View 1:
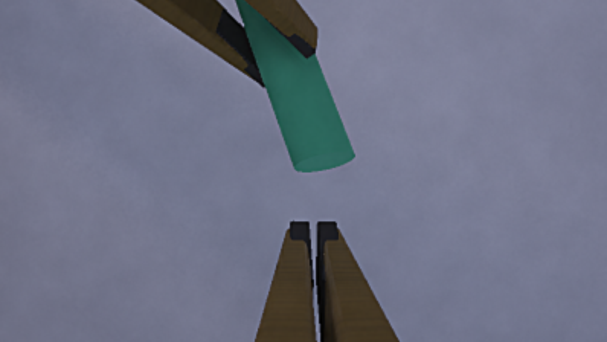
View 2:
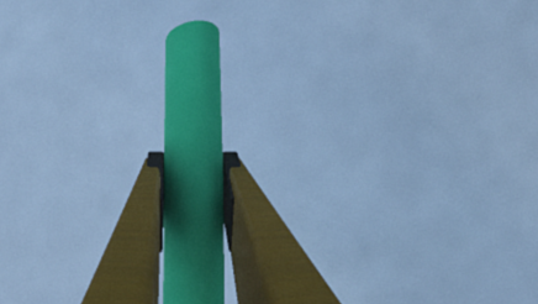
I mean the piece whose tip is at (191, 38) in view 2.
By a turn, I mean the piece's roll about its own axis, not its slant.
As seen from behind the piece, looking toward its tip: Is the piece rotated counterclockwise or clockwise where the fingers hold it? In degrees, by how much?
13.1 degrees clockwise
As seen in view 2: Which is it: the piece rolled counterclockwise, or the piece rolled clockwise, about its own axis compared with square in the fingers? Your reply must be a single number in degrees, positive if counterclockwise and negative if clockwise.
-13.1
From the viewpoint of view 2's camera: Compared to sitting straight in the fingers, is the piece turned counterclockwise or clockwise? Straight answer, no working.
Clockwise
